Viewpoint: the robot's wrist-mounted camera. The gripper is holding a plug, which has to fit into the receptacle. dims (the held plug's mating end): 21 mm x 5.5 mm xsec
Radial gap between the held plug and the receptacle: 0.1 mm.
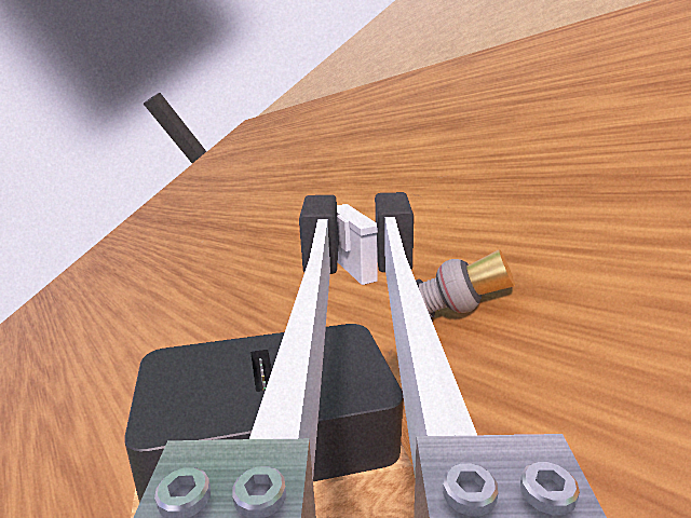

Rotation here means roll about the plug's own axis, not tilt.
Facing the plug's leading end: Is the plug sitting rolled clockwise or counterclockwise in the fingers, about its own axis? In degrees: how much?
Clockwise, 25 deg
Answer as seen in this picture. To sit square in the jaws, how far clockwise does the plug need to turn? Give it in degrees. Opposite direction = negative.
25
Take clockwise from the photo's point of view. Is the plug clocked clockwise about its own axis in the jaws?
No
